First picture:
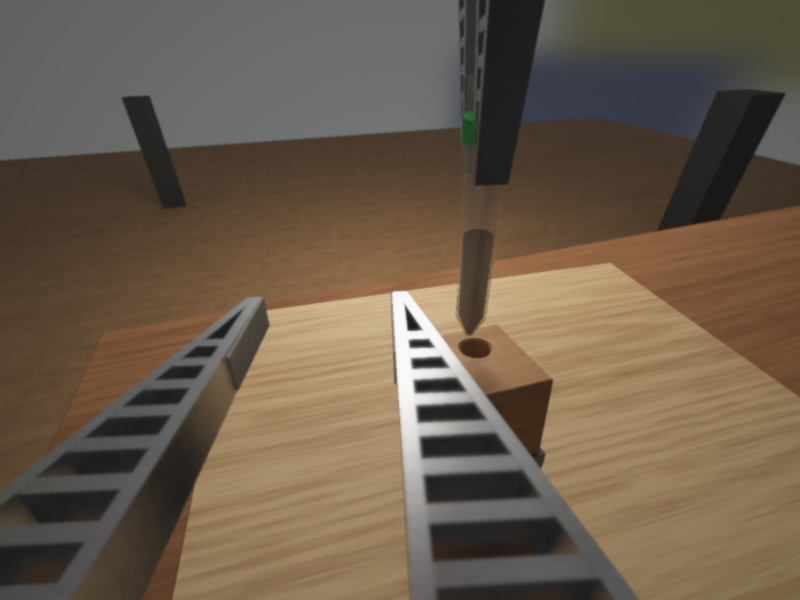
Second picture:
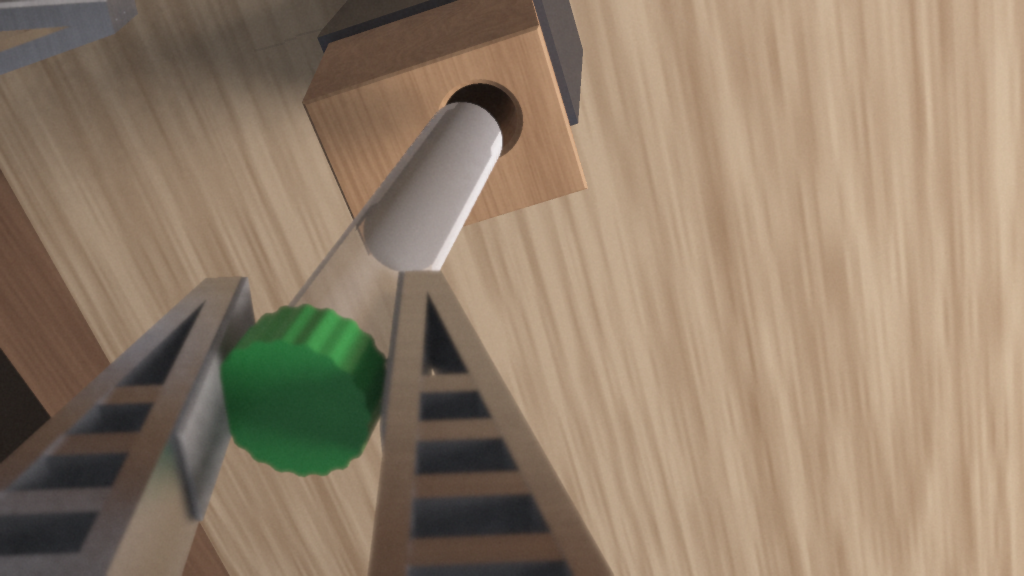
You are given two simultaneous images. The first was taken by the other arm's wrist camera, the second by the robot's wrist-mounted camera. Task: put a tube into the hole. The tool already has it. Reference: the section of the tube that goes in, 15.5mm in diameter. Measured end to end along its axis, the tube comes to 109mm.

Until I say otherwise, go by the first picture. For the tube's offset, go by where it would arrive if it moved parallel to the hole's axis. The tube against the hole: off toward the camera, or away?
toward the camera
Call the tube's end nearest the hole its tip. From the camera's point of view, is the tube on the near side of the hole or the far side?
The near side.
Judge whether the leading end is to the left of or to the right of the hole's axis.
left
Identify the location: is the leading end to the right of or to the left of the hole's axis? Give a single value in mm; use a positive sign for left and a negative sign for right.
3.9
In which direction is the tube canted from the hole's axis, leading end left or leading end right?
left
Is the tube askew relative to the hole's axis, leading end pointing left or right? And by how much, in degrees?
2° left
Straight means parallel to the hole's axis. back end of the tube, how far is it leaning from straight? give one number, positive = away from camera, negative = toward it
-12°
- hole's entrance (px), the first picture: (475, 347)
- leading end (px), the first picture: (468, 333)
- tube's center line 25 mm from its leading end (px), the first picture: (472, 298)
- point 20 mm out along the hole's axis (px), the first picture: (477, 316)
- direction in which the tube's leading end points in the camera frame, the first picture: [0.05, 0.76, 0.65]
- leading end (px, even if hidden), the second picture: (478, 117)
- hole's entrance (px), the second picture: (480, 121)
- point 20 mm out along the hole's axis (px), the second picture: (481, 153)
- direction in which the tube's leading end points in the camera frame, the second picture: [0.17, -0.46, 0.87]
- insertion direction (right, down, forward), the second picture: [-0.04, -0.48, 0.88]
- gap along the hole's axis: 9.5 mm
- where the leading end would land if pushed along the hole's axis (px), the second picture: (477, 103)
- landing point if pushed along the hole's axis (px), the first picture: (468, 348)
